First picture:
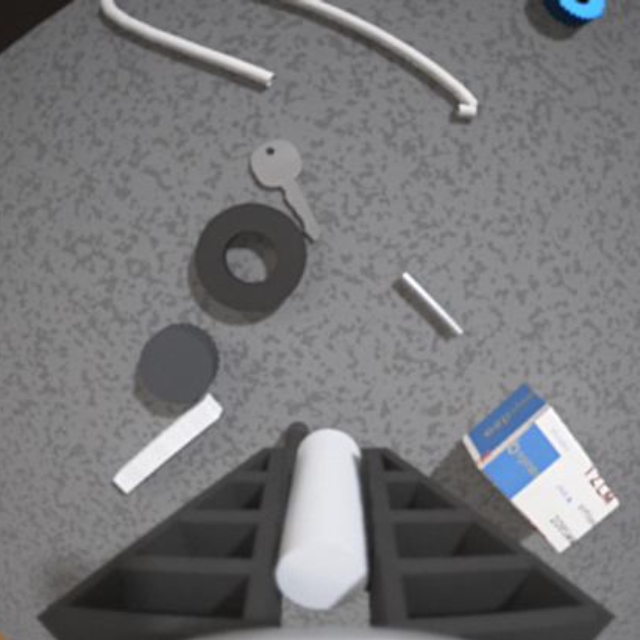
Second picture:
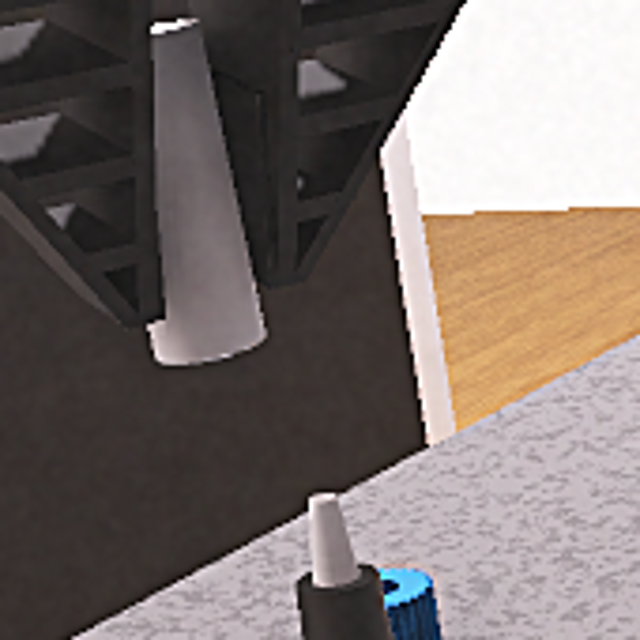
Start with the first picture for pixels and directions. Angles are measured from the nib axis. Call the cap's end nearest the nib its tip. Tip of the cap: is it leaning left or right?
Right.

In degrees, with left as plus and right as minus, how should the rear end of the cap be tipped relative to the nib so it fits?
-2°

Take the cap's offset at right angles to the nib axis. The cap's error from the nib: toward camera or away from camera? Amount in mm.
Toward camera, 53.9 mm.

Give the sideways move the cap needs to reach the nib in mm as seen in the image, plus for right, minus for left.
-10.3 mm

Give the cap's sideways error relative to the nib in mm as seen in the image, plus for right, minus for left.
+10.3 mm

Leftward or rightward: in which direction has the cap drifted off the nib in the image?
Rightward
